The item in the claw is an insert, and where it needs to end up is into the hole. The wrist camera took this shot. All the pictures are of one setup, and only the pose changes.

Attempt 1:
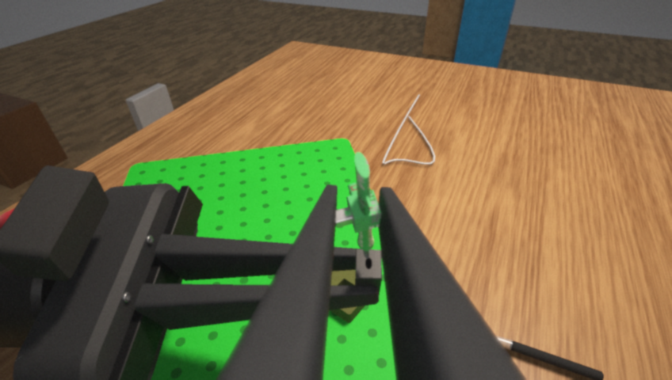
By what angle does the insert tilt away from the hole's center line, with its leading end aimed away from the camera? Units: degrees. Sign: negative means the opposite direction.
8
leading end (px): (366, 253)
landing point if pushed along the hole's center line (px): (365, 263)

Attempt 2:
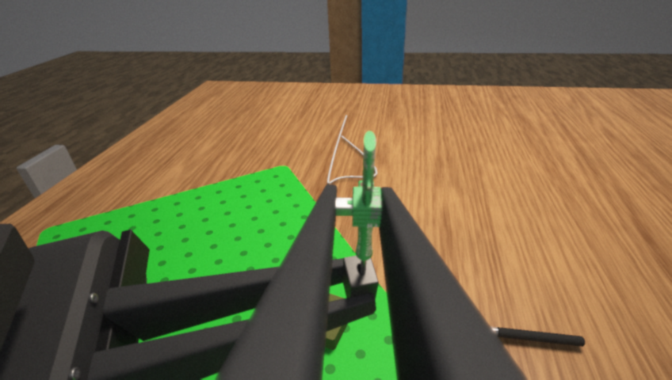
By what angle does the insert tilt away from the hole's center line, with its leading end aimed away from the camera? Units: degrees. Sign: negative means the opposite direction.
1
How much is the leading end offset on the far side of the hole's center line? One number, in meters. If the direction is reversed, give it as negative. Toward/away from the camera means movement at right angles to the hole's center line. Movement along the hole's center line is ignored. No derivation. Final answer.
-0.001
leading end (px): (363, 270)
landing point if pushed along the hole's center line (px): (363, 271)

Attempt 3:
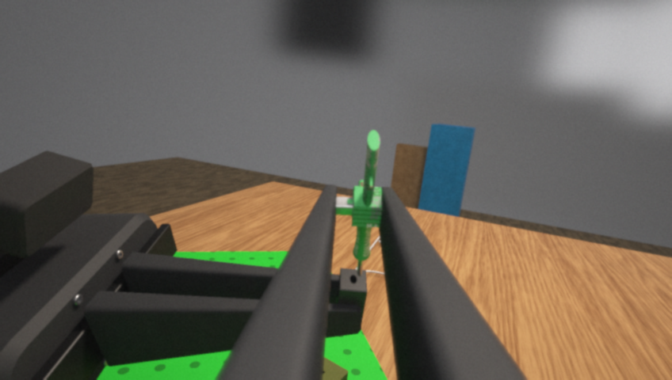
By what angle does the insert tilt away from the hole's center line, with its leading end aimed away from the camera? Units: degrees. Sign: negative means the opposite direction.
21
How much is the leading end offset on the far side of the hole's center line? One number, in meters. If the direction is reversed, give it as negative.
-0.006
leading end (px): (359, 271)
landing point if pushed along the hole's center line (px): (356, 287)
